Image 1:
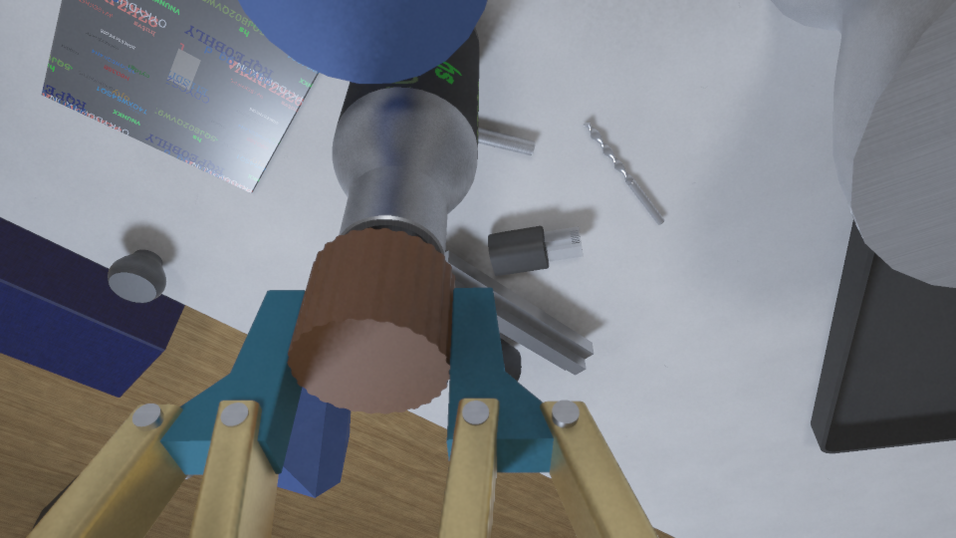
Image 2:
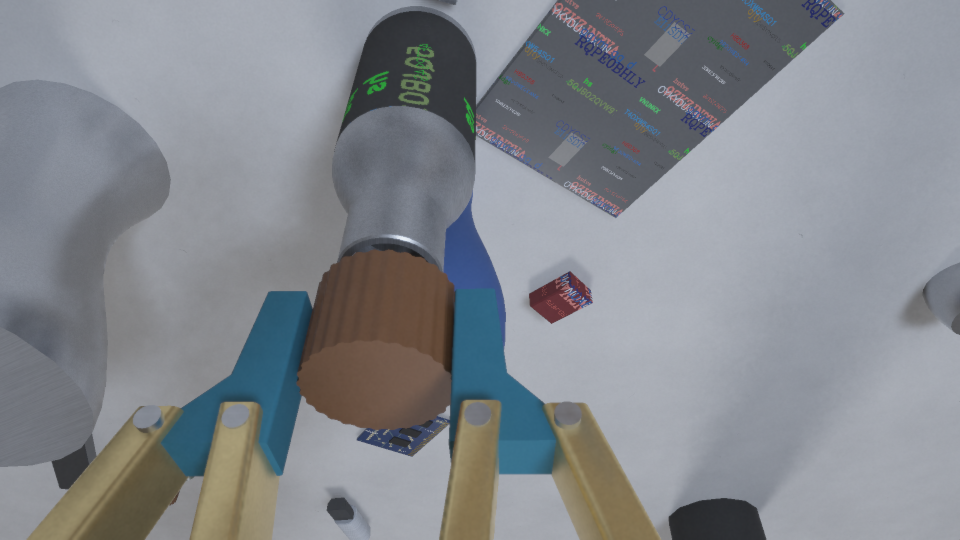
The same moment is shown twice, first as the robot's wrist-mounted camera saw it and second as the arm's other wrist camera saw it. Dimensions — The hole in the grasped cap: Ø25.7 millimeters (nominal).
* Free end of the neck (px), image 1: (390, 258)
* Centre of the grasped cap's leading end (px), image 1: (384, 280)
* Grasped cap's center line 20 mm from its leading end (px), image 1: (372, 355)
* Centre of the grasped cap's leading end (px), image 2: (388, 299)
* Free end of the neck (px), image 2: (389, 275)
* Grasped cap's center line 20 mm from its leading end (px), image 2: (378, 374)
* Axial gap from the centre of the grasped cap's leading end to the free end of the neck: 7.3 mm
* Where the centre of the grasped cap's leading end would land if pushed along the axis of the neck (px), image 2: (391, 276)
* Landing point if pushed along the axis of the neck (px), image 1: (388, 257)
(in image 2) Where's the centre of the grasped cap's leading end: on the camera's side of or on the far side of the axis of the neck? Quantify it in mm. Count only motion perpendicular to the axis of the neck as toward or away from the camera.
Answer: Far side, 0.2 mm
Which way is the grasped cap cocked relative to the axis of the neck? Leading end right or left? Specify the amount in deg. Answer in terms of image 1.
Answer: 0 deg
